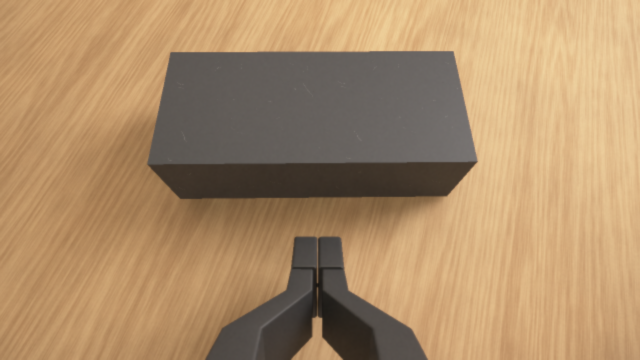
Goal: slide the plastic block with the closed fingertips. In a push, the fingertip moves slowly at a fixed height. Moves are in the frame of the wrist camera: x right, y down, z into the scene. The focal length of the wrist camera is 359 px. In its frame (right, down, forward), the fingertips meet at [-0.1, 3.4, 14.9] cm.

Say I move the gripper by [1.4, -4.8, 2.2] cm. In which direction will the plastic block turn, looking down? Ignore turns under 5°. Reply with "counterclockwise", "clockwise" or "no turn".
counterclockwise

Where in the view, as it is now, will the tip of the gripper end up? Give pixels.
[346, 150]
